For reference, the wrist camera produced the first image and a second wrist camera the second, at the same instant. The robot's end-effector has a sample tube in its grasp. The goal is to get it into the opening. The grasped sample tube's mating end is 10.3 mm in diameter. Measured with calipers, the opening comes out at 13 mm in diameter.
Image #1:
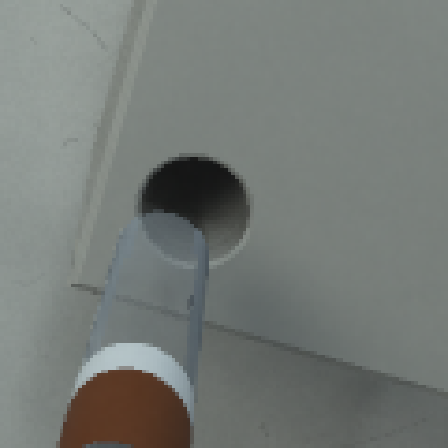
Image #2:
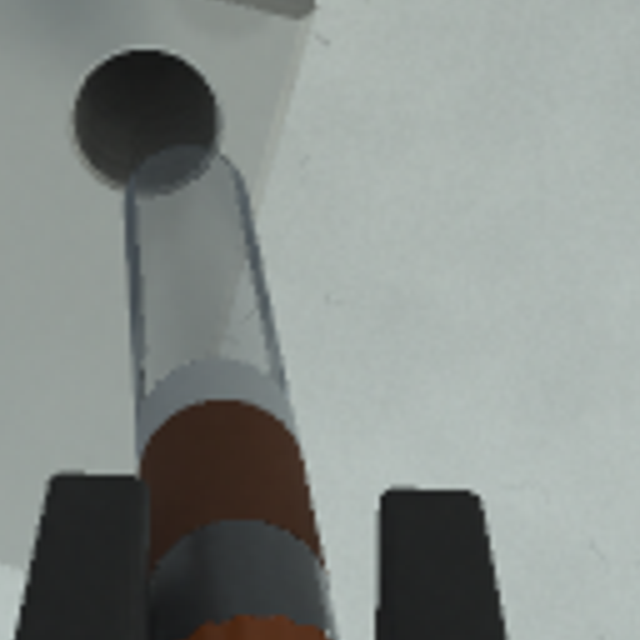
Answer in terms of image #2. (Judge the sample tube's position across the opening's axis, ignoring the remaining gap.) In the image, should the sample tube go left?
Yes
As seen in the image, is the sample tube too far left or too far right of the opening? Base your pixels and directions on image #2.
Too far right
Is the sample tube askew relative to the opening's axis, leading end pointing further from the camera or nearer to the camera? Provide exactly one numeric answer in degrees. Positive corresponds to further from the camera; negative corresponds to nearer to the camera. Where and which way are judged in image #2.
-1
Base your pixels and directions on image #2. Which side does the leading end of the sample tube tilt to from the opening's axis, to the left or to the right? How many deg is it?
Left, 3°
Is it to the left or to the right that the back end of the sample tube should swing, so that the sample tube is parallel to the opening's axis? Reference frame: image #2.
Left
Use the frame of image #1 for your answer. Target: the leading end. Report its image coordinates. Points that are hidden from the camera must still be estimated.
(162, 254)
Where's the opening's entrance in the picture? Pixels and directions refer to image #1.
(194, 212)
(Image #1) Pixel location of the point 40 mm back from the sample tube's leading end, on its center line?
(130, 420)
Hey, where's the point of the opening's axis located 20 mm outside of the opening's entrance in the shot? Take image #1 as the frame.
(196, 276)
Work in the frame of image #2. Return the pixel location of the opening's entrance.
(145, 121)
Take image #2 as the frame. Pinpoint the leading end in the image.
(185, 200)
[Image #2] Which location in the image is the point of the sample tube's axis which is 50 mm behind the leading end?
(231, 557)
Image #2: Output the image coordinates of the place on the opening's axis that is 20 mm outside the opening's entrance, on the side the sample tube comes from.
(140, 210)
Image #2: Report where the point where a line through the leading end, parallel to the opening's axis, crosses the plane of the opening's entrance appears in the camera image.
(186, 129)
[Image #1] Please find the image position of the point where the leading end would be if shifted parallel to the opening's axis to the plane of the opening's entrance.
(164, 205)
